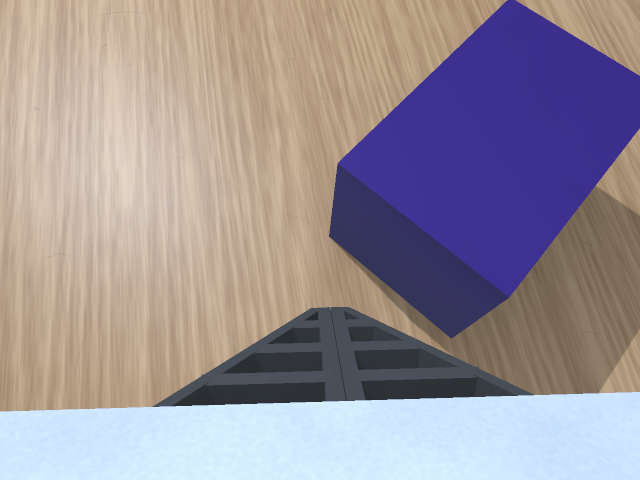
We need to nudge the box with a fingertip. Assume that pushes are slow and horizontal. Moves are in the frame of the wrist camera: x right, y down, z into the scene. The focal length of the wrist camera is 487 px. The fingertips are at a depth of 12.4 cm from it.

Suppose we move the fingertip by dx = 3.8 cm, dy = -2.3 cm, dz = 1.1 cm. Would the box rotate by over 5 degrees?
Yes

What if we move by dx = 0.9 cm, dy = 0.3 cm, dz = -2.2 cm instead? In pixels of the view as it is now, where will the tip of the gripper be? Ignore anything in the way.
(374, 355)

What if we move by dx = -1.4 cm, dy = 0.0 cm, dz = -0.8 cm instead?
(274, 330)

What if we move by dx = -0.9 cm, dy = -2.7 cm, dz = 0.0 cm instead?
(293, 219)

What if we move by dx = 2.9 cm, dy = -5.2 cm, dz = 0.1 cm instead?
(444, 121)
